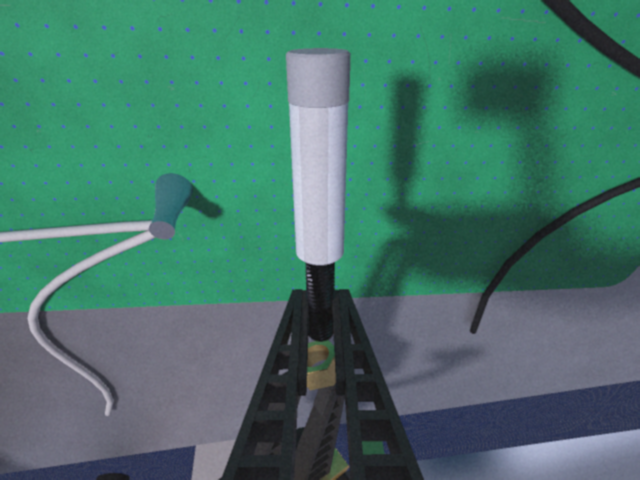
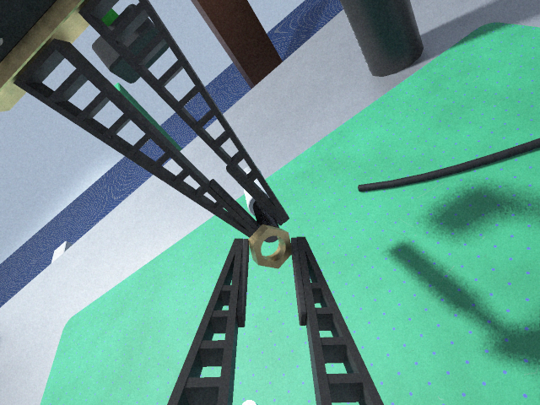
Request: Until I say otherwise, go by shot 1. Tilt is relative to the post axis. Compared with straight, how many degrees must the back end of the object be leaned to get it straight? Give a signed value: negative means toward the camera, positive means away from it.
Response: +4°
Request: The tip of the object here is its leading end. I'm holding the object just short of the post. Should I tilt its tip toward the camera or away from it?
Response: Toward the camera.
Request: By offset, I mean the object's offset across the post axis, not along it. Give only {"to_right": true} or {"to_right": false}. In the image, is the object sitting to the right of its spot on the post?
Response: {"to_right": false}
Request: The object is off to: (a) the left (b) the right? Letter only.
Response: a
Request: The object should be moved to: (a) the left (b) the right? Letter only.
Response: b
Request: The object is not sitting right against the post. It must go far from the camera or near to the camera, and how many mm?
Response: Far from the camera, by 2 mm.
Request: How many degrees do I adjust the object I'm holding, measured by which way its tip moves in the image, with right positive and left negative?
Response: 17°
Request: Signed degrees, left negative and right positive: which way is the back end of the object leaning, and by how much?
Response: +17°
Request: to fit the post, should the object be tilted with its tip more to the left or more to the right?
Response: right
